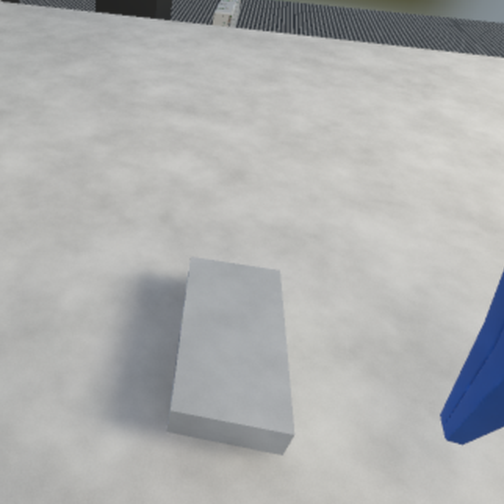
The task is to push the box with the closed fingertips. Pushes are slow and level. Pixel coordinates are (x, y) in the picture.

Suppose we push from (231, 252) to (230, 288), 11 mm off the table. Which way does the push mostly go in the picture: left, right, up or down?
down

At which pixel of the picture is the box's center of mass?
(230, 341)

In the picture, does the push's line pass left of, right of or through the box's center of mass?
Through it

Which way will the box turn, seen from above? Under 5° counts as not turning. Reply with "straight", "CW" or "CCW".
straight
